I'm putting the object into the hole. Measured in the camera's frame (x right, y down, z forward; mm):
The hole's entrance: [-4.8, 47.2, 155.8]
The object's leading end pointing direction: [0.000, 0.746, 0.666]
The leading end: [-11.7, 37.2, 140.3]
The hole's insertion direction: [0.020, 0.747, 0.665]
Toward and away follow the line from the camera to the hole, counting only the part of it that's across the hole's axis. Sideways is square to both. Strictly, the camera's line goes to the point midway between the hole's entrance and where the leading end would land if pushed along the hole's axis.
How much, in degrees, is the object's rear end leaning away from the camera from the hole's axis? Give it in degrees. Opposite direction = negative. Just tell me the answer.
0
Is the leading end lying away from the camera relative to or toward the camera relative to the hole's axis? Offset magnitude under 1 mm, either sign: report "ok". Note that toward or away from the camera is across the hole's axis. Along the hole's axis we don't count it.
Toward
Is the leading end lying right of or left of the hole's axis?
Left
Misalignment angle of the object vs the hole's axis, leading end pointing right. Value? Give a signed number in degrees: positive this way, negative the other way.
-1
